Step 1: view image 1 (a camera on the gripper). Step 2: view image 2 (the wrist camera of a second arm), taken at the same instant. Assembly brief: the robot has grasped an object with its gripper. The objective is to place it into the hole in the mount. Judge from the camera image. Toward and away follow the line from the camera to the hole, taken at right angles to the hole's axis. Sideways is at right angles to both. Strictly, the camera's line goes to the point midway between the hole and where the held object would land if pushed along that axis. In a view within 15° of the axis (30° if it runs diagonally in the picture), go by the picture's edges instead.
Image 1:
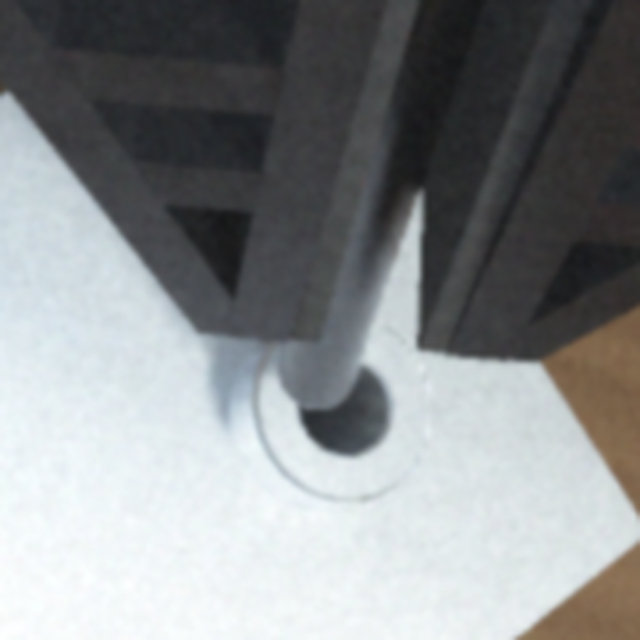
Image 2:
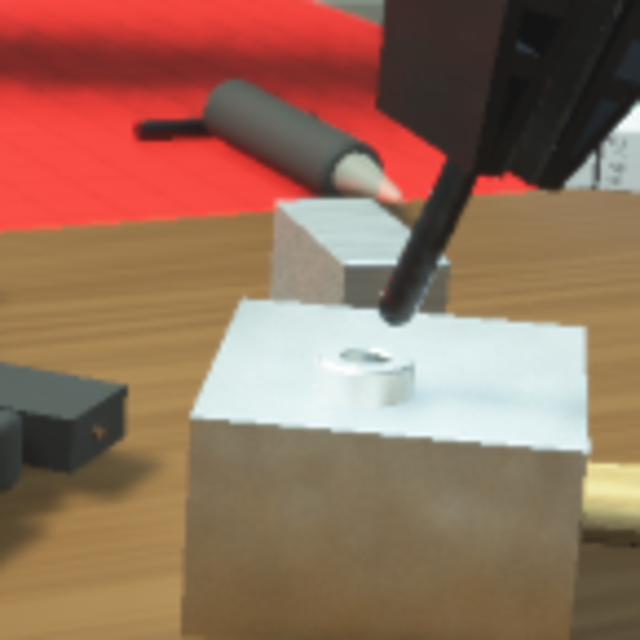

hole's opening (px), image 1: (345, 405)
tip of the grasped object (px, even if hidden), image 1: (312, 386)
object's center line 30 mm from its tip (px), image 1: (400, 90)
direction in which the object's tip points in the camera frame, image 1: [-0.05, 0.28, 0.96]
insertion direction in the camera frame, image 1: [-0.28, 0.02, 0.96]
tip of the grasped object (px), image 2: (389, 324)
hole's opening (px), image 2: (366, 356)
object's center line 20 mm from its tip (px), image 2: (459, 175)
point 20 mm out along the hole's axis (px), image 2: (377, 193)
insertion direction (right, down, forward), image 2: [-0.06, 0.93, 0.35]
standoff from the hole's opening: 3 mm
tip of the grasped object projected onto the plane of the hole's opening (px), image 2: (387, 351)
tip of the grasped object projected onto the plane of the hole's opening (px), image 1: (291, 396)

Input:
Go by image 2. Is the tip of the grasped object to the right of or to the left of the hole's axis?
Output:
right

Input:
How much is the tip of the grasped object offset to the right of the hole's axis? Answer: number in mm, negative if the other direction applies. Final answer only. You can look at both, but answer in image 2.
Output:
2

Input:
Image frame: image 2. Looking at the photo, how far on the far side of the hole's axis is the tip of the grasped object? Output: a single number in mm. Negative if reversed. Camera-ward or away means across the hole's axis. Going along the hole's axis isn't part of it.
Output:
2
